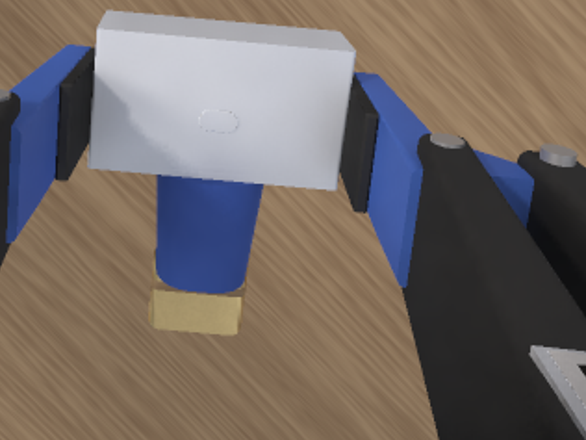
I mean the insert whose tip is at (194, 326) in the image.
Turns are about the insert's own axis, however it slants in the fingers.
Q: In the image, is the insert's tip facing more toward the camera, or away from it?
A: Away
